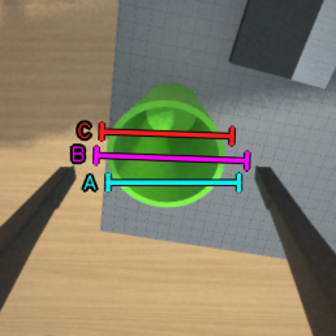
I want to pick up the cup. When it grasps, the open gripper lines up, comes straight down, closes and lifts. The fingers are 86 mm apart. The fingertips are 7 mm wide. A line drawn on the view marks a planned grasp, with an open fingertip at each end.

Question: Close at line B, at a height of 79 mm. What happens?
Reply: It's held firmly, and lifts cleanly.
